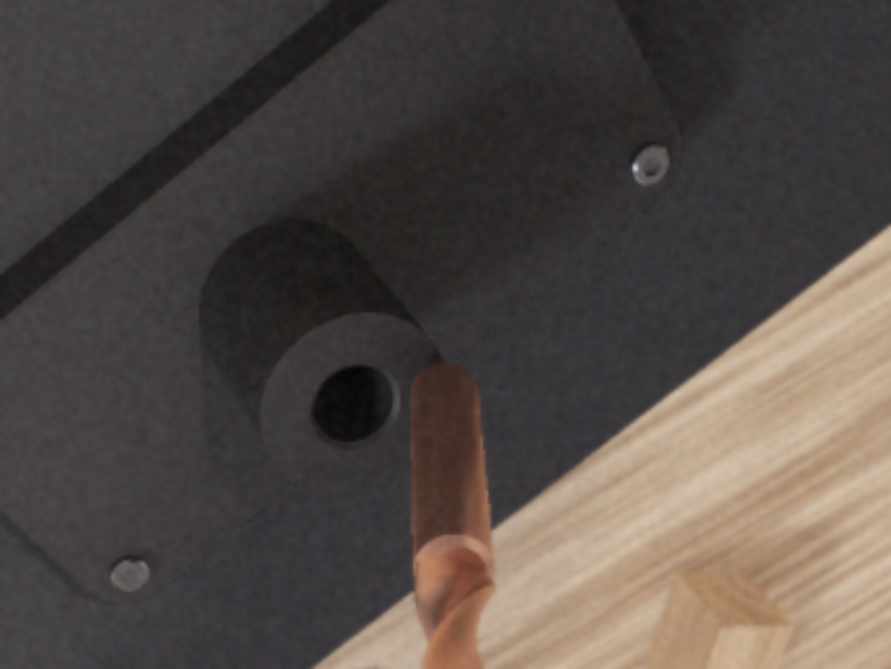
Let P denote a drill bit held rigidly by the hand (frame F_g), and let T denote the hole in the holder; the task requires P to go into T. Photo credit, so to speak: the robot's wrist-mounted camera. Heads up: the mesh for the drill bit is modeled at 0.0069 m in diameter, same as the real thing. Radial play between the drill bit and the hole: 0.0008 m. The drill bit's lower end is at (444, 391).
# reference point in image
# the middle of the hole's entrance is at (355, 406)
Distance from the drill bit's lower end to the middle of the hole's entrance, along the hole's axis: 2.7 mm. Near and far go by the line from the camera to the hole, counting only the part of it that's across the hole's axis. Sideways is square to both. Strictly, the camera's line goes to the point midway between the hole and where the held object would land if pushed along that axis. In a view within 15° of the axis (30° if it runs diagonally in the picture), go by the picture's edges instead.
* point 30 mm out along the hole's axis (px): (462, 559)
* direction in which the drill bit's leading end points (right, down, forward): [-0.01, -0.58, 0.81]
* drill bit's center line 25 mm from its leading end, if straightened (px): (540, 514)
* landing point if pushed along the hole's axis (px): (434, 380)

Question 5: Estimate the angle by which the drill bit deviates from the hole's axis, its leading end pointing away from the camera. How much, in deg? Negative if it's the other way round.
+14.2

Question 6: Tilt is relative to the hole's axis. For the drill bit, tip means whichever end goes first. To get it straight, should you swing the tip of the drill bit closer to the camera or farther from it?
closer
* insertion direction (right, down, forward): [-0.34, -0.60, 0.72]
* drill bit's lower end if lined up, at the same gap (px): (364, 418)
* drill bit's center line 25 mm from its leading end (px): (450, 506)
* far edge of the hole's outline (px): (377, 434)
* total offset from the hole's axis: 8.7 mm
